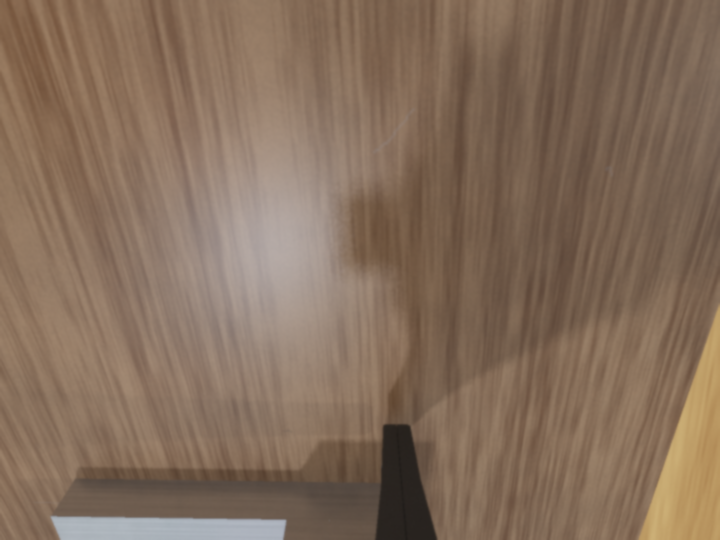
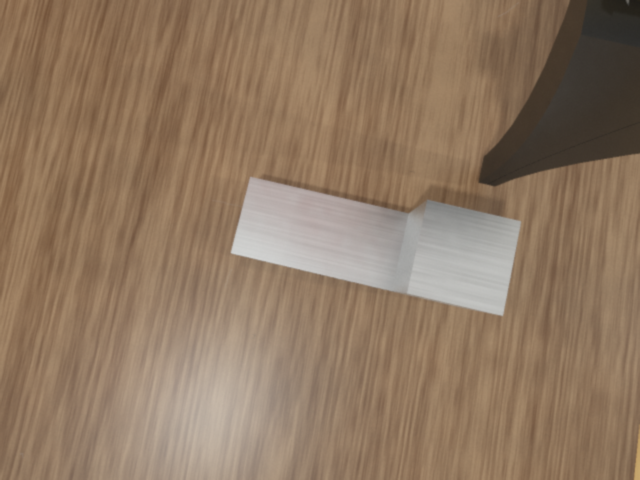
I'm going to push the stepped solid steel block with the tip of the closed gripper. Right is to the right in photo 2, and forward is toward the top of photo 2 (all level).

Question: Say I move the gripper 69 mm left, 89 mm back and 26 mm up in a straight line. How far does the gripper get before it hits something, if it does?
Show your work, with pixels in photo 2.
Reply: Path of the gripper's tip: (487, 172) to (334, 393)
Height above the table: 7 mm to 33 mm
After 22 mm, a finger hits the stepped solid steel block at (488, 214).
Answer: About 22 mm
